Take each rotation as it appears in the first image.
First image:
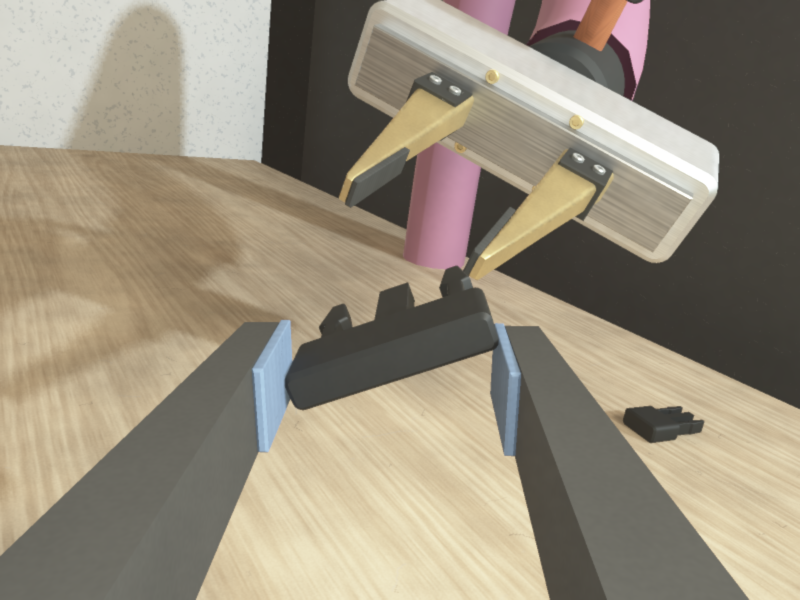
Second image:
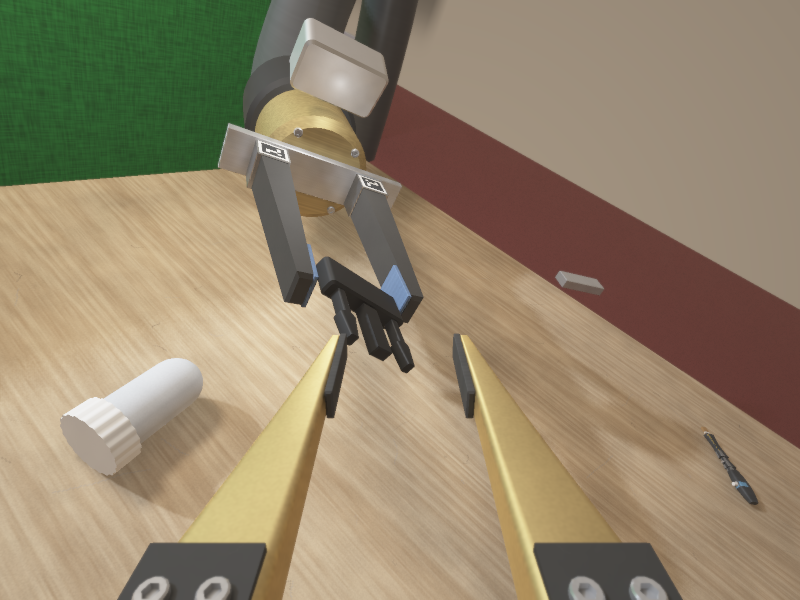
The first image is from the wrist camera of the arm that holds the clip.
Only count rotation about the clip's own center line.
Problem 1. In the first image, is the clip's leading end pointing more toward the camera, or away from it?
away
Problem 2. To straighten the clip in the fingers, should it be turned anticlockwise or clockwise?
clockwise
